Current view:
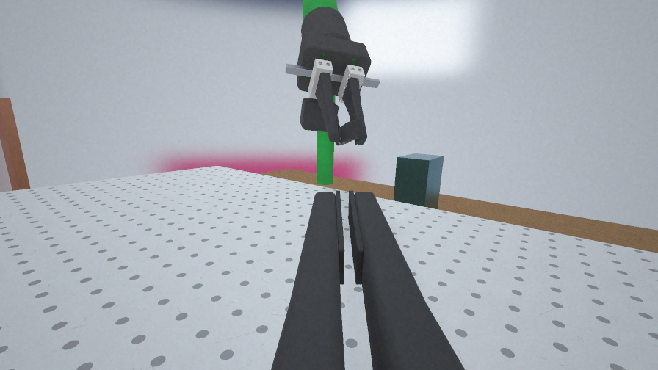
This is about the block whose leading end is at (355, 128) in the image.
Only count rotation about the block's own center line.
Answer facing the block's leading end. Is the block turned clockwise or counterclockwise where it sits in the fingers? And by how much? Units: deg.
Counterclockwise, 20°
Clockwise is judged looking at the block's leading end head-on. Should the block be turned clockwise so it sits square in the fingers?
Yes
